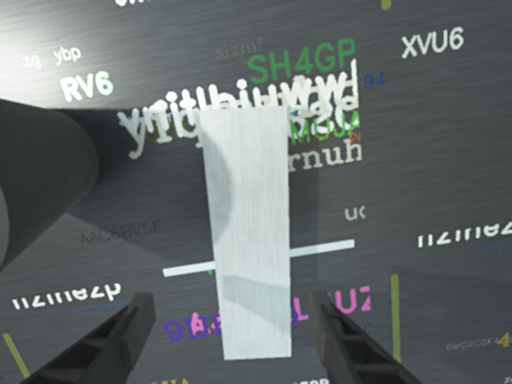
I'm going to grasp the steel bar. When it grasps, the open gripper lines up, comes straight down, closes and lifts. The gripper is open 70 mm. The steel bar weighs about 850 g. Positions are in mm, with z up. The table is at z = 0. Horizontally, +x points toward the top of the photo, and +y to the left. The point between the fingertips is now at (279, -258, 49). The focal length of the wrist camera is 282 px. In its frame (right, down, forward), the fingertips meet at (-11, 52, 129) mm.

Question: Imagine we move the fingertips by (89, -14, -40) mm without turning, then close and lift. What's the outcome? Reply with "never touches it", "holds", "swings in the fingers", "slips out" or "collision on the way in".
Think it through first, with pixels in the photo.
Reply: Open fingertips: (190, 103) and (330, 103)
Their height above the table: 9 mm
Way in: clear.
The fingers overlap it by 8 mm from their tips.
Width at the pads: 41 mm
Once gripped, the pads press on it head-on.
Weight: about 850 g
Center of mass: (251, 243), 75 mm horizontally from the middle of where it's gripped
That's more twist than the pads can resist.
Answer: swings in the fingers

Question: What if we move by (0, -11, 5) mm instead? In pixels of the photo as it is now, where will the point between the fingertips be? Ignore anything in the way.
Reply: (255, 312)
